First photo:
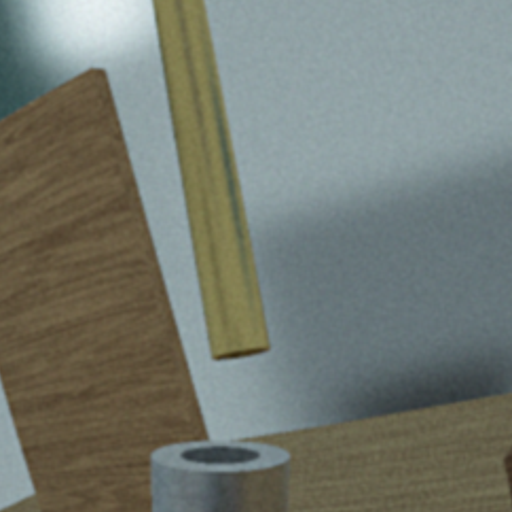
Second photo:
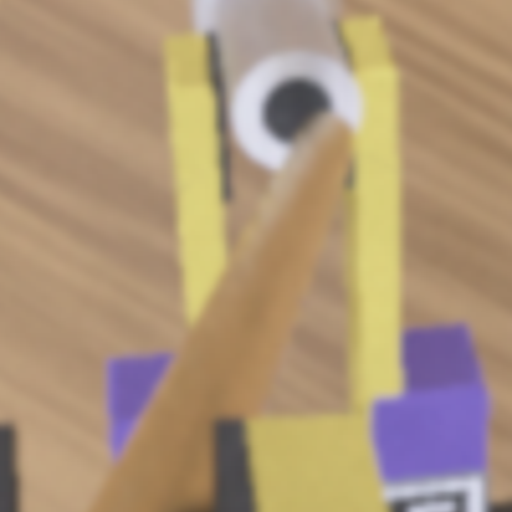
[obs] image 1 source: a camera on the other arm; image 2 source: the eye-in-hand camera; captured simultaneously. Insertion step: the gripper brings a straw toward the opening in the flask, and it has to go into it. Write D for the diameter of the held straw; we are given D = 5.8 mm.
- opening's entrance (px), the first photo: (220, 454)
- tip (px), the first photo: (241, 354)
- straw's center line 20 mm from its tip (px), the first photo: (206, 158)
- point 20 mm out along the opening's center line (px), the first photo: (220, 243)
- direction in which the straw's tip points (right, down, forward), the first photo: [0.17, 0.97, -0.15]
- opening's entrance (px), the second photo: (297, 112)
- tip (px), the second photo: (327, 141)
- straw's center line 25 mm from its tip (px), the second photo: (307, 185)
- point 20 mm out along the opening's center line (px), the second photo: (319, 186)
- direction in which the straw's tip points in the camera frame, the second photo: [0.14, 0.04, 0.99]
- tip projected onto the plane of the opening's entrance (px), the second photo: (316, 107)
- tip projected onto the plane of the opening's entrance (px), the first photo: (240, 454)
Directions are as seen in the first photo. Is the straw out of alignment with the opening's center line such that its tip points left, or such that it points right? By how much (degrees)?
right, 10°
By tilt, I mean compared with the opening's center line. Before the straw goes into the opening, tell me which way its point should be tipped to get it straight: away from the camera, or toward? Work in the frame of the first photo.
Away
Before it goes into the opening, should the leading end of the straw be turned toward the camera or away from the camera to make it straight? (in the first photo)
away
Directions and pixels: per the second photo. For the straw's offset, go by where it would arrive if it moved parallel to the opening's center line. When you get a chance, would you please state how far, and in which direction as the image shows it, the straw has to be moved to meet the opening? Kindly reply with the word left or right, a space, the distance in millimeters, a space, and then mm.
left 2.0 mm
